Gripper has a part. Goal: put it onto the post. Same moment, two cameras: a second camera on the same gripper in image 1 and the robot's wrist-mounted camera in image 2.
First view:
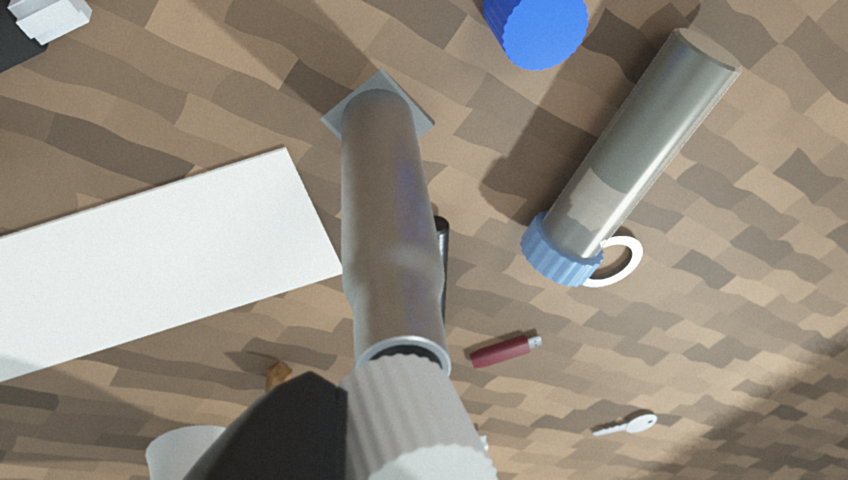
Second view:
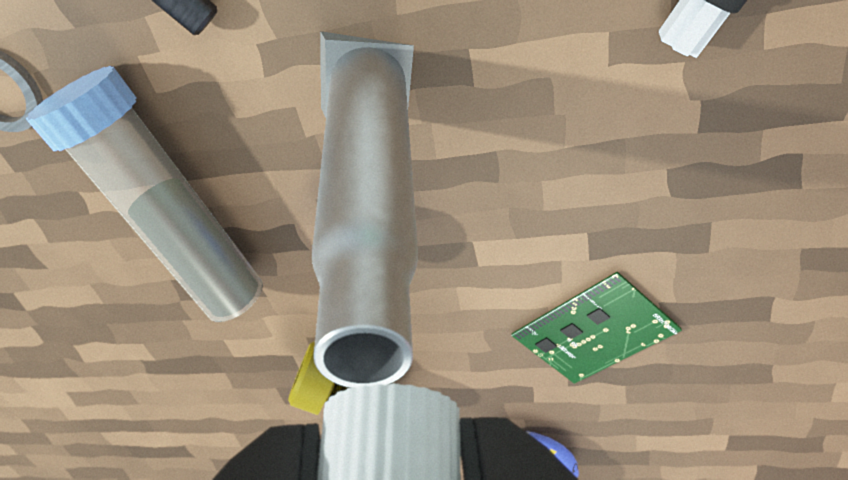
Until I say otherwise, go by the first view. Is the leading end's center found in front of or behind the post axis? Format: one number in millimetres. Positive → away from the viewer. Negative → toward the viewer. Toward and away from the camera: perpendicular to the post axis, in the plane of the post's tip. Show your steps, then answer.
The first view: leading end at (388, 408), post at (403, 372)
The second view: leading end at (392, 411), post at (363, 359)
Let g be the gap along the axis, d the offset away from the first view's camera, and s the offset to the right in the first view
s ≈ -3.4 mm
In the first view it looks 6.1 mm out along the axis: 0.74 g + 0.68 d + 0.01 s = 6.1
In the second view it looks 9.5 mm out along the axis: 0.78 g - 0.38 d + 0.49 s = 9.5
Solving: g = 12.2 mm, d = -4.3 mm
So: -4.3
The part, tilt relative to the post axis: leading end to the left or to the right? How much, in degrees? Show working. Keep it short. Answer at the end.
Leading end at (388, 408)
10 mm back along its center line: (403, 448)
If it were straight, that would be at (391, 454)
The difference has a component of 12.1 px to the right
At about 5.8 px/mm, that's 12.1 / 5.8 = 2.1 mm
Its rear end leans asin(2.1 / 10) = 12° that way, so its leading end points to the left
So: left, 12°
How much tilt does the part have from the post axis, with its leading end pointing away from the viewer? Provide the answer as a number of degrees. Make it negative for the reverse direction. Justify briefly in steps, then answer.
Leading end at (388, 408)
10 mm back along its center line: (403, 448)
If it were straight, that would be at (391, 454)
The difference has a component of 3.4 px toward the viewer
At about 3.58 px/mm, that's 3.4 / 3.58 = 0.9 mm
Its rear end leans asin(0.9 / 10) = 5° that way, so its leading end points away from the viewer
So: 5
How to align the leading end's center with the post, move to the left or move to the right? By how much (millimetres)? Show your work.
Leading end at (388, 408), post at (403, 372)
Gap along the axis ≈ 12.3 mm
Pushed straight on, it lands at (384, 359)
Its miss has a component of 17.0 px to the left
Scale that way ≈ 4.96 px/mm
Offset = 17.0 / 4.96 = 3.4 mm
So: right, 3.4 mm
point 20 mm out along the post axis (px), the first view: (411, 455)
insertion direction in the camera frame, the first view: [-0.10, -0.59, 0.80]
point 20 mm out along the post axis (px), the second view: (362, 449)
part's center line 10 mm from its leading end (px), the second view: (389, 465)
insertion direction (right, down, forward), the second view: [-0.06, -0.66, 0.75]
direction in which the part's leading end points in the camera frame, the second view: [0.01, -0.81, 0.59]
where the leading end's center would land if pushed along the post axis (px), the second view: (391, 359)
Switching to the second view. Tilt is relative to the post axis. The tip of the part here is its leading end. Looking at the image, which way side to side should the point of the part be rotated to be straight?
Left
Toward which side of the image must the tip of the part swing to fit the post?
Left
